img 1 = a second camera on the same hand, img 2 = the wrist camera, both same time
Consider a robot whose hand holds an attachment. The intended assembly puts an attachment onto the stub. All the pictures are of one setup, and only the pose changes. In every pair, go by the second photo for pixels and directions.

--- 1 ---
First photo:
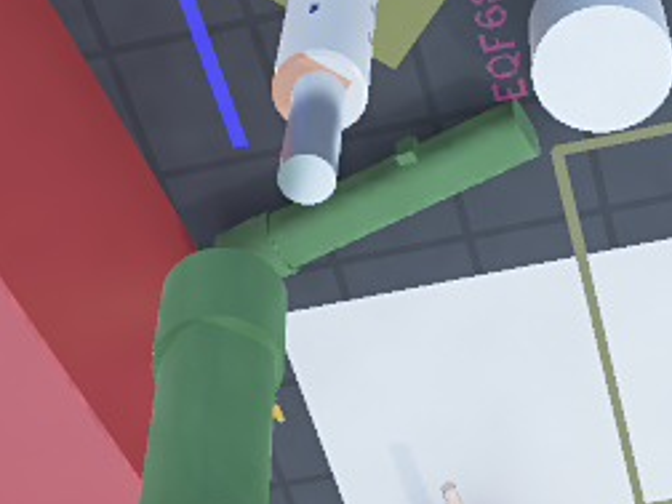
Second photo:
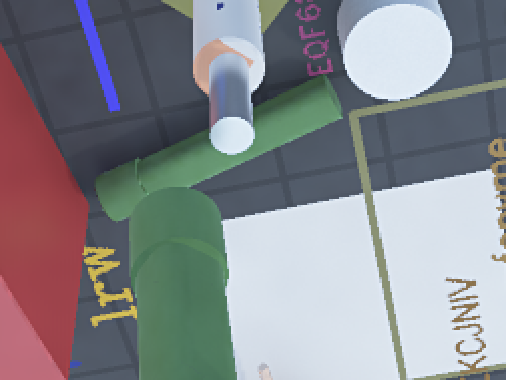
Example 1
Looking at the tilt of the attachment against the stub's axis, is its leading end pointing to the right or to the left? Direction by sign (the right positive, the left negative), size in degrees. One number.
-3
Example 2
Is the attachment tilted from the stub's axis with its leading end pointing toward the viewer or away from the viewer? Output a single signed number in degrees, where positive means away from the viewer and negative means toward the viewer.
0
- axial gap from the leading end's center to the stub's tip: 12.4 mm

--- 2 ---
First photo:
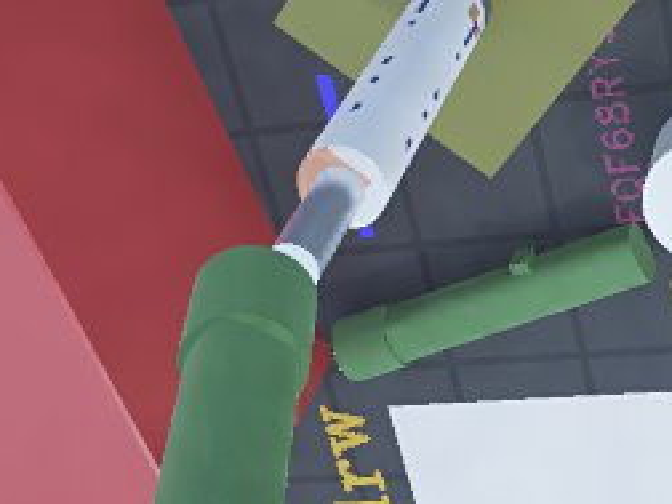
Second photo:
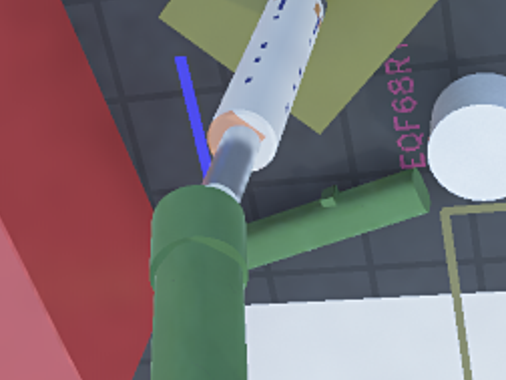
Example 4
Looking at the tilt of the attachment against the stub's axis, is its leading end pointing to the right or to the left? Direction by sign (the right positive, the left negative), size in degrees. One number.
-13
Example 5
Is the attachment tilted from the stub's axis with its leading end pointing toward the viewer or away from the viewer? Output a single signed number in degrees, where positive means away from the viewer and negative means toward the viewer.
0
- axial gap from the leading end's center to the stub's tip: 10.8 mm

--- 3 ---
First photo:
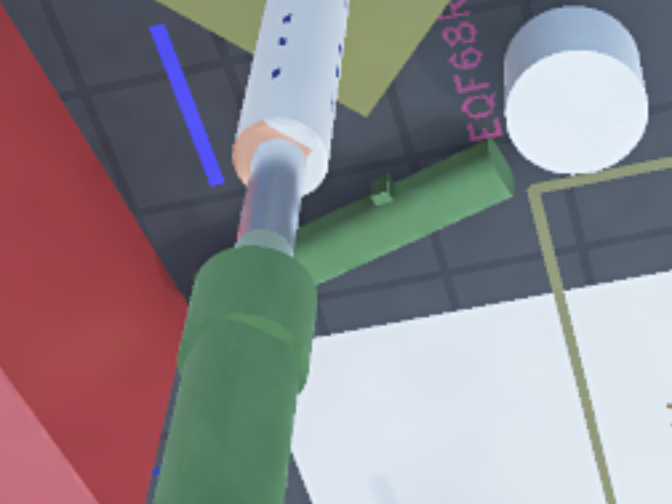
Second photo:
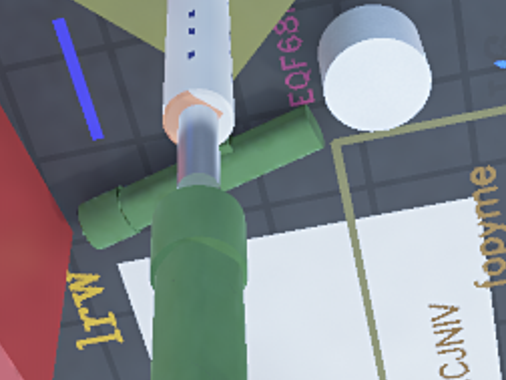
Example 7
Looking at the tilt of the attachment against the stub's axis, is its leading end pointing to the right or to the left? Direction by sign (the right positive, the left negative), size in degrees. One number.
0
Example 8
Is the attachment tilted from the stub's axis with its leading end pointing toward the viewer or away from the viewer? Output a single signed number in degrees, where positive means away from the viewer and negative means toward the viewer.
0
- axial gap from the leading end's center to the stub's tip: 8.1 mm

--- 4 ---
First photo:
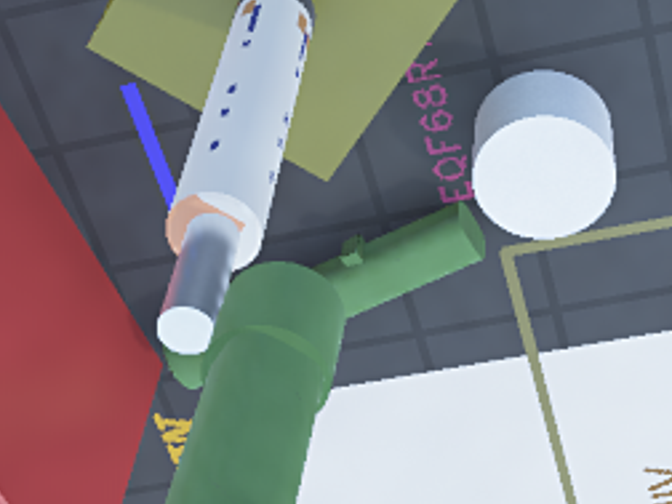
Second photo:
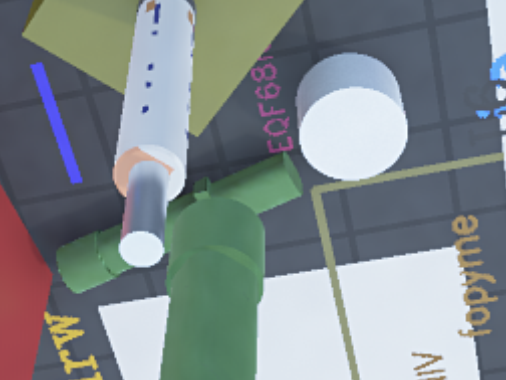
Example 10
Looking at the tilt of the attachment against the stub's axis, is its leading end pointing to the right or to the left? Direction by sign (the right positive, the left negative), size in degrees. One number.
2
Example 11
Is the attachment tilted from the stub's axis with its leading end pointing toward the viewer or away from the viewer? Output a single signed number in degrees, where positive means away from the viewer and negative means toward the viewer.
2
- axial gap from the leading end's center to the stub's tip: 1.8 mm
